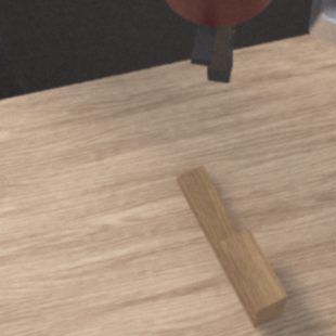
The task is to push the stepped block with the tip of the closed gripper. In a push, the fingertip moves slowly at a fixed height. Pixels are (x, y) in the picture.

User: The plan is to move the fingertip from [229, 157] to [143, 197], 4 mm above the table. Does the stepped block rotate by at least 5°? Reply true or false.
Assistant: true
